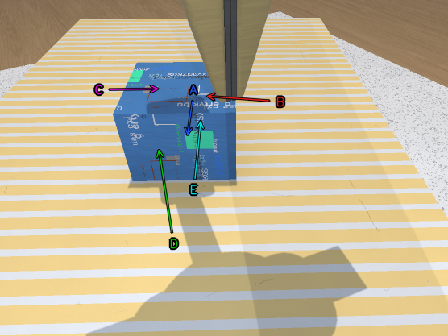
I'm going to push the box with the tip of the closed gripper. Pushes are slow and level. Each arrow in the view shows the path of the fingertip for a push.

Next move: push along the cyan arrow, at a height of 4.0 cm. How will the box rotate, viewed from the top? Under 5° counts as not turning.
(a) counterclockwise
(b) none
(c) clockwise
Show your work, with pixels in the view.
The push goes from (195, 178) to (200, 121).
In the view, it goes mostly up.
The center of mass is at (185, 119). Projected to the push's height, it's at (182, 102).
The push's line passes right of the center of mass.
Pushing up, right of the center of mass, turns it counterclockwise.
Answer: a
